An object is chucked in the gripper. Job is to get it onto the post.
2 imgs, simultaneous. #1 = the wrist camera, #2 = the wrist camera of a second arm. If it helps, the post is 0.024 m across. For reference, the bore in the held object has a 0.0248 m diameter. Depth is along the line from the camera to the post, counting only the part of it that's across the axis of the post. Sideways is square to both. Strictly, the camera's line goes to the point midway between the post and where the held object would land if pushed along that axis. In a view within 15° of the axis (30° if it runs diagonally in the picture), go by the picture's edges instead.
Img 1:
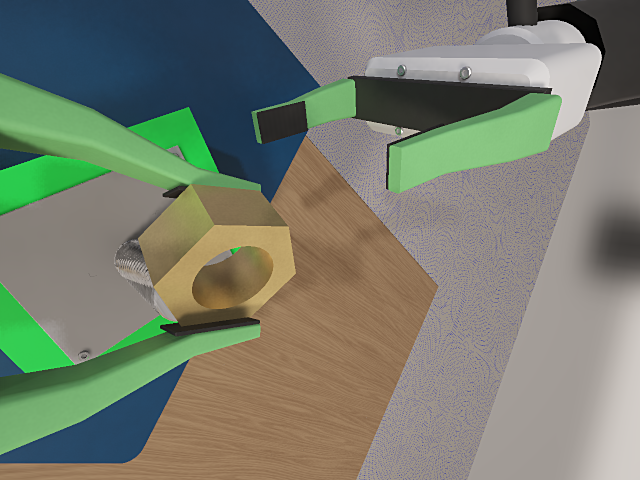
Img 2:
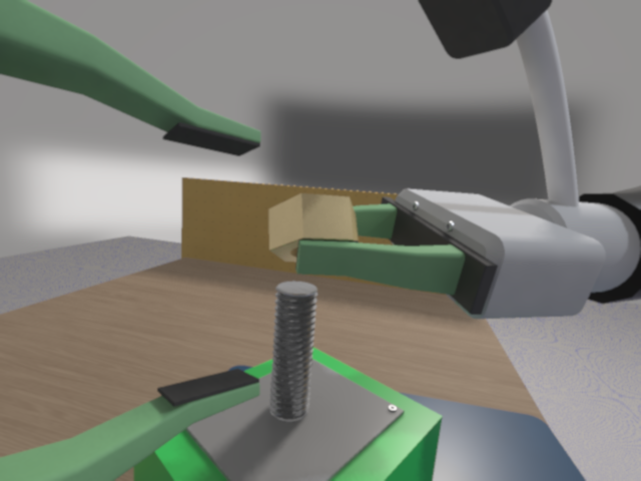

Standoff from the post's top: 26.3 mm
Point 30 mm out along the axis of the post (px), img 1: (217,318)
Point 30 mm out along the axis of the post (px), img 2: (300,234)
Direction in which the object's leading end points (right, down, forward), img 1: [-0.52, -0.61, 0.60]
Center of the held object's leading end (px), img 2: (316,251)
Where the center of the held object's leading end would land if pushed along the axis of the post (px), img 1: (184,227)
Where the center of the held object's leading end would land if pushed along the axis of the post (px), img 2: (312,304)
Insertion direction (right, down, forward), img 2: [-0.07, 0.98, 0.17]
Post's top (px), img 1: (185,294)
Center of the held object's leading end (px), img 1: (212,237)
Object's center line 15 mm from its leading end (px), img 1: (228,267)
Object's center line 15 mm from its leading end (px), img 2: (314,222)

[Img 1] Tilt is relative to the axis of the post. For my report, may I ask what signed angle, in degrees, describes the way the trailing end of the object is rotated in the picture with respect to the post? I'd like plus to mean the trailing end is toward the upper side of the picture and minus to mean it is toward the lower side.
-25°
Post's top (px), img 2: (297,287)

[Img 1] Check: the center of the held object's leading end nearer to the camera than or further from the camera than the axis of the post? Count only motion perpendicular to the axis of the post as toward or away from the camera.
Nearer

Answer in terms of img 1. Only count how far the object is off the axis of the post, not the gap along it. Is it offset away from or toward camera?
Toward
